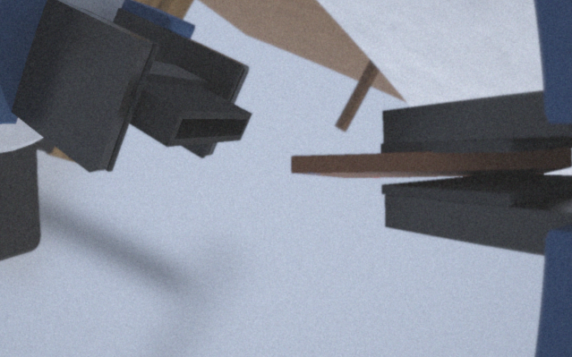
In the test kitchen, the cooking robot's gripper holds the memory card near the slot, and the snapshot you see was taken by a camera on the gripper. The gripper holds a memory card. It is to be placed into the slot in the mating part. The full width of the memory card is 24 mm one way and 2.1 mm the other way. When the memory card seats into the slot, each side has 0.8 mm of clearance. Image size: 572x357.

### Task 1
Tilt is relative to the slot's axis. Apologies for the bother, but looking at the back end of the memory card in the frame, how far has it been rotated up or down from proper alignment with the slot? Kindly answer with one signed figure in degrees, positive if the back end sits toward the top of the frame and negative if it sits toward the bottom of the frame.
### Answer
+28°
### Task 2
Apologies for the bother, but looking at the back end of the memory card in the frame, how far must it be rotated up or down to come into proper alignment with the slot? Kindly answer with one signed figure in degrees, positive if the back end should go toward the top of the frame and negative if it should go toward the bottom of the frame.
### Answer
-28°
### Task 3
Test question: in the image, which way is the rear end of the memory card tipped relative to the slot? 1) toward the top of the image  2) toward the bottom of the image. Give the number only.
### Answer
1
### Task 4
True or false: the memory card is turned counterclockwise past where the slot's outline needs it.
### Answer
False
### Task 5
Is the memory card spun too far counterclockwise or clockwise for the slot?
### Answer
Clockwise
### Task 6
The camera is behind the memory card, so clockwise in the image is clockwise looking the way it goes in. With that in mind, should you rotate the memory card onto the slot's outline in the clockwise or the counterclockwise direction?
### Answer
Rotate it in the counterclockwise direction.
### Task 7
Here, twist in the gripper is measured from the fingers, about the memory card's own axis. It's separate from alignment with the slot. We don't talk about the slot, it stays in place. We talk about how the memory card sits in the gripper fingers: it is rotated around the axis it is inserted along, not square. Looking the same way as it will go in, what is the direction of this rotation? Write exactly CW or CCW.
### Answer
CW
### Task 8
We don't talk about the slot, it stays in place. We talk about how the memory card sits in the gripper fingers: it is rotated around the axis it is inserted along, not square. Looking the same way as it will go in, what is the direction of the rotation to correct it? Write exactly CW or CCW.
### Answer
CCW
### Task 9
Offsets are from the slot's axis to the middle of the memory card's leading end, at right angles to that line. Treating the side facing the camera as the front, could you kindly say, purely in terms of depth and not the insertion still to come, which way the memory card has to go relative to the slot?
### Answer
Toward the back
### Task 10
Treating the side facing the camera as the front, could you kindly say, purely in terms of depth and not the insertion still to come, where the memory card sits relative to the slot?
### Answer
In front of it
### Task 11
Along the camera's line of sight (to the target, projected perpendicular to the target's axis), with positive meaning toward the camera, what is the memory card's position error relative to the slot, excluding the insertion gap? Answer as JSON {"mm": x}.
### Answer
{"mm": 15.5}
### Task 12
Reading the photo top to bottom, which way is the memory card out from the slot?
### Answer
Toward the top
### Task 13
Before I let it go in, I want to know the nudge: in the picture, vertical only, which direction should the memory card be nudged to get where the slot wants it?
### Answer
Down
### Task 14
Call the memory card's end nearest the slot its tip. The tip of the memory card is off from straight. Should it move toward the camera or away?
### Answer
toward
